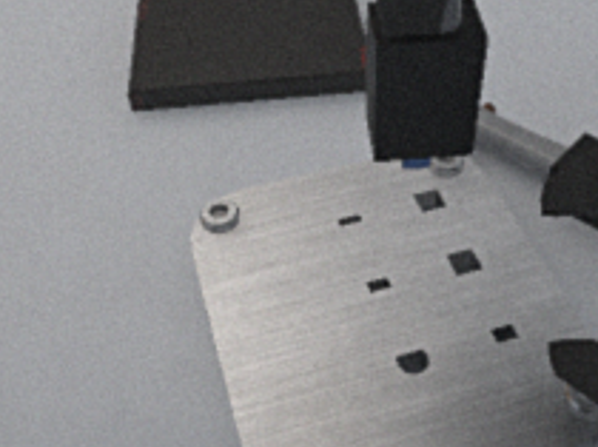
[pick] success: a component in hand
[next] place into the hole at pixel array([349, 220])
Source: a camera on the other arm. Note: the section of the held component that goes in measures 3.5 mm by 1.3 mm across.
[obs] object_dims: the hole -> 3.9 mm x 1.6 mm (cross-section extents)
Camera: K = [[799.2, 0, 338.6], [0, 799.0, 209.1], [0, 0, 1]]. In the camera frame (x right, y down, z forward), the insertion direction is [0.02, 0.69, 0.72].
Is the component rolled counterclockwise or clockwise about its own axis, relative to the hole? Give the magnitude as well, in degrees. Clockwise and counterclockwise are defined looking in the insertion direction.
Can't tell exactly from this view: probably between 32° clockwise and 9° counterclockwise. I'd look again from closer, or from another side.
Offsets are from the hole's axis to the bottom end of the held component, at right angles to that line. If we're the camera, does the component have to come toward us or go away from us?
away from us
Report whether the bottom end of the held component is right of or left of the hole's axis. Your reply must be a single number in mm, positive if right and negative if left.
8.7
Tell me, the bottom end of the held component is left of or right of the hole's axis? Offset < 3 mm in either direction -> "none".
Right
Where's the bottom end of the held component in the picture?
(415, 165)
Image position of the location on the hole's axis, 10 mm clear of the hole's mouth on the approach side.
(348, 174)
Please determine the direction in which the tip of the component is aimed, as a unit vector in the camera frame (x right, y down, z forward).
[0.02, 0.69, 0.72]
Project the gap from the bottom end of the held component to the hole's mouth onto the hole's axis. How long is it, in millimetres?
26.7 mm
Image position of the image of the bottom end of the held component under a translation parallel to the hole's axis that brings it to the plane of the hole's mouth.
(406, 302)
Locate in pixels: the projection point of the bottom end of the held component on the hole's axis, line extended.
(347, 83)
